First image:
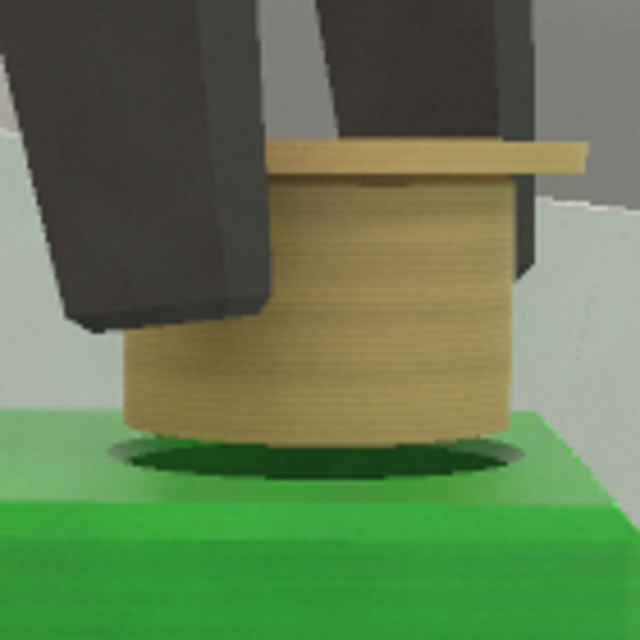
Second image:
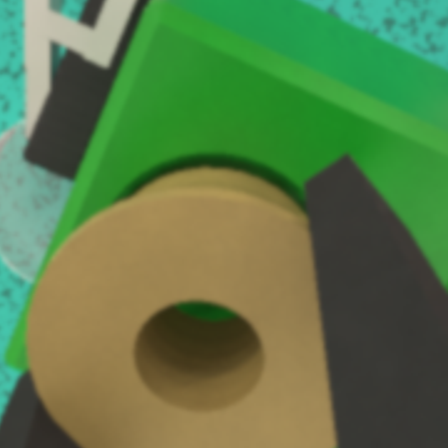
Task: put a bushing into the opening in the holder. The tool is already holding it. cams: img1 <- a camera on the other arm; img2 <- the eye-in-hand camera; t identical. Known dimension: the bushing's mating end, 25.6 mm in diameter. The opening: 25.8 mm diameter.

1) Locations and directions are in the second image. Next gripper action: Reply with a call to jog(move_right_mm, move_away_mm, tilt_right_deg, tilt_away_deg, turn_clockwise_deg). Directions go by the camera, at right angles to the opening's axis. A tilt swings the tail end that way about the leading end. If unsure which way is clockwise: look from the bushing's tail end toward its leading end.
jog(0.0, 0.0, 0, 0, 0)
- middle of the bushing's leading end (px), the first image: (315, 421)
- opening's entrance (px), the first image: (315, 451)
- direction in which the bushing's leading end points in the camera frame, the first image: [-0.01, 0.99, 0.13]
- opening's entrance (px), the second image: (213, 264)
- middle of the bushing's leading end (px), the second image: (212, 272)
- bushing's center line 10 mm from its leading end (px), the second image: (205, 315)
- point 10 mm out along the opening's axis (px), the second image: (207, 305)
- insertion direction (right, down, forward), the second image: [0.08, -0.46, 0.88]
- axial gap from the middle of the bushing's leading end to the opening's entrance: 0.0020 m
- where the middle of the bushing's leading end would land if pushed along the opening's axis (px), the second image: (213, 264)
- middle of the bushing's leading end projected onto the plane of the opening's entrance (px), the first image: (315, 451)
